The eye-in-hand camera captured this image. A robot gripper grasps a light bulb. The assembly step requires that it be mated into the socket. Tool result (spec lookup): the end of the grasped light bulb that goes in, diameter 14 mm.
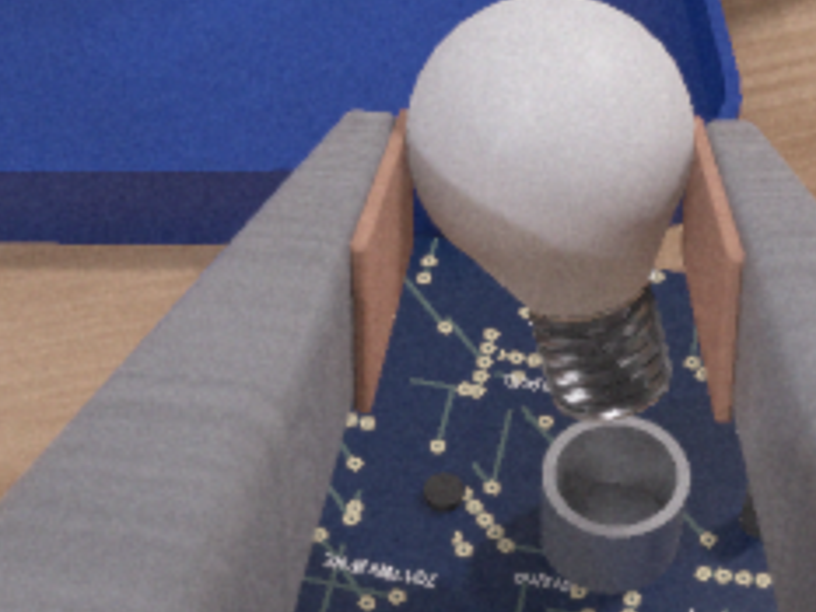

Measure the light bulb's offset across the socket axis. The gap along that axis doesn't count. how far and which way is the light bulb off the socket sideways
1.4 mm left
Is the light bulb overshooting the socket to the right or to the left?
left
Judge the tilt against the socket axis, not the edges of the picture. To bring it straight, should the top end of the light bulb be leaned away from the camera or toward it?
Lean it 20 degrees toward the camera.
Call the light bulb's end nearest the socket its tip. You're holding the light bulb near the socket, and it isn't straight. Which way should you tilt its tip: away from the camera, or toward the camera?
away
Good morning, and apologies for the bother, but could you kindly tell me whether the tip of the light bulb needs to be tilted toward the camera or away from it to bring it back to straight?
Away
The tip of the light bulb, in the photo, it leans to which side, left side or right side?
right
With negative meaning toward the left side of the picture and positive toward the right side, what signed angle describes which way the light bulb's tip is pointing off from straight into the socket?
+16°
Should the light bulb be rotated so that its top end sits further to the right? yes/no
yes
